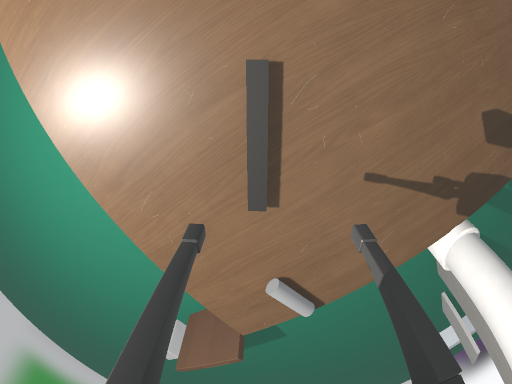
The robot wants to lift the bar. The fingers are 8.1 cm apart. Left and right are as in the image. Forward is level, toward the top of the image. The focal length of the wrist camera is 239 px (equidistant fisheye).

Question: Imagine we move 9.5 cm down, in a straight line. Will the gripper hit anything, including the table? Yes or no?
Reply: No
